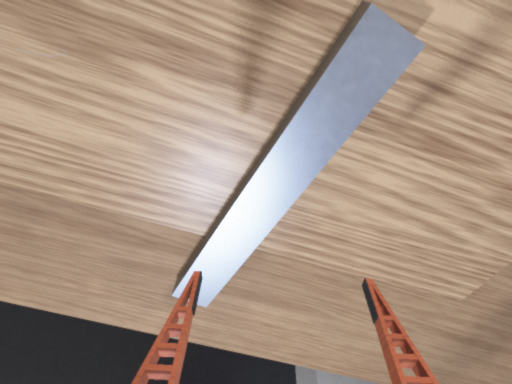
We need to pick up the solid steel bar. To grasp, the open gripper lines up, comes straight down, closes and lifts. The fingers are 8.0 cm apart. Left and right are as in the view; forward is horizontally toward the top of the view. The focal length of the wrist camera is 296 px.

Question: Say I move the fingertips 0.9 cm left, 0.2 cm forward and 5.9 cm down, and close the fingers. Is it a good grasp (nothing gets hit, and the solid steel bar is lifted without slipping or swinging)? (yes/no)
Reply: no

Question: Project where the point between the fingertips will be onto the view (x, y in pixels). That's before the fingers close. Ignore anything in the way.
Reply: (265, 202)

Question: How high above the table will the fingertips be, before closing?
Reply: 1.8 cm

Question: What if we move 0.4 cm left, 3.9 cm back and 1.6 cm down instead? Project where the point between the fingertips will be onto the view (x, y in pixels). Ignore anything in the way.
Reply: (271, 296)

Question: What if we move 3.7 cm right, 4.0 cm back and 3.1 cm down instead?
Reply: (333, 280)

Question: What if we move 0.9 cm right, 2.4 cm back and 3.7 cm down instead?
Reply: (291, 255)

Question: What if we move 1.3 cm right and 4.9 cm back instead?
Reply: (299, 331)

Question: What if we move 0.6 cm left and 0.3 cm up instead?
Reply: (270, 282)

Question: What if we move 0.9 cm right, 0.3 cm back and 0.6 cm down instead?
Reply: (298, 273)

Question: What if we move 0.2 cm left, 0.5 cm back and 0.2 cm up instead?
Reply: (277, 287)
